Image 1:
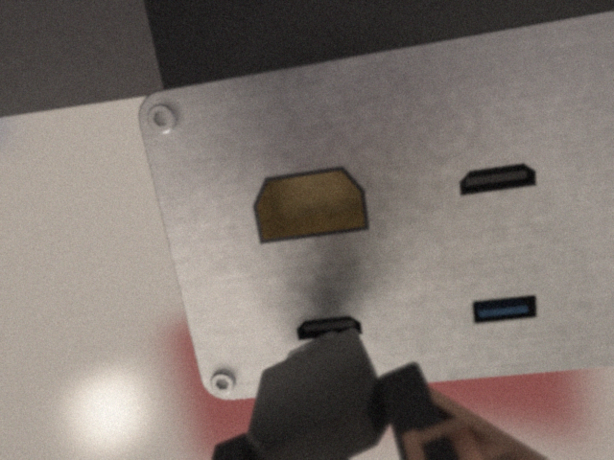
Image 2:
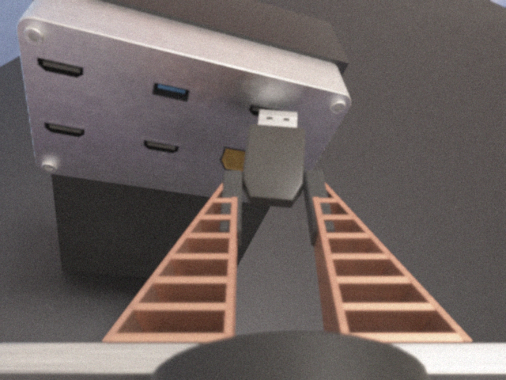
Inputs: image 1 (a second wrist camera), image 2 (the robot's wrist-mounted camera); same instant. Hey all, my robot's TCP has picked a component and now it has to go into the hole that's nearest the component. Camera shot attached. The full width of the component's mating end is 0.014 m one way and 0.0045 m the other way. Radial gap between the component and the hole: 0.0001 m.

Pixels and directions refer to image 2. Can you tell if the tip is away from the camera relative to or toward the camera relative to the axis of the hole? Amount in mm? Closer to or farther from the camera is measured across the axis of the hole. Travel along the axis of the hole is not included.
Toward, 1.1 mm
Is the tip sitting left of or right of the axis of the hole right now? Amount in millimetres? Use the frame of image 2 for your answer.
Right, 4.4 mm
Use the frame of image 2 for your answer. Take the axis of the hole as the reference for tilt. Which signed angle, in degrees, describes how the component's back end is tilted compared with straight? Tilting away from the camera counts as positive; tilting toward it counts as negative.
+7°
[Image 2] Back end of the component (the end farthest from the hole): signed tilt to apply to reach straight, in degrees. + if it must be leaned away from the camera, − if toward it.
-7°
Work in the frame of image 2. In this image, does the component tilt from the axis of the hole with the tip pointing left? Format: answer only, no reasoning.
No
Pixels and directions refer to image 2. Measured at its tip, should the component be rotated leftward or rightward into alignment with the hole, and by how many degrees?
Leftward, 11°
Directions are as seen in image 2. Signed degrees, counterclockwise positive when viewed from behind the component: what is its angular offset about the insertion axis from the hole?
+17
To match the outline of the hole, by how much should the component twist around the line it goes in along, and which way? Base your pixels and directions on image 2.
Clockwise, 17°.
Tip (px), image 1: (314, 350)
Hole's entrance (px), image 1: (328, 327)
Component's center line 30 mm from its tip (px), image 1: (319, 417)
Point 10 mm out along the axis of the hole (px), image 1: (326, 351)
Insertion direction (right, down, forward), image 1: [0.09, -0.26, 0.96]
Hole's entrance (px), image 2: (266, 112)
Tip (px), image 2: (278, 114)
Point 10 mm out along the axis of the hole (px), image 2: (269, 129)
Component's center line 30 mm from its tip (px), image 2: (272, 180)
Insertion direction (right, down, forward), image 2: [-0.07, -0.74, 0.66]
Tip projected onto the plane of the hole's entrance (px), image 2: (277, 108)
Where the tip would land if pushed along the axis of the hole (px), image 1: (315, 341)
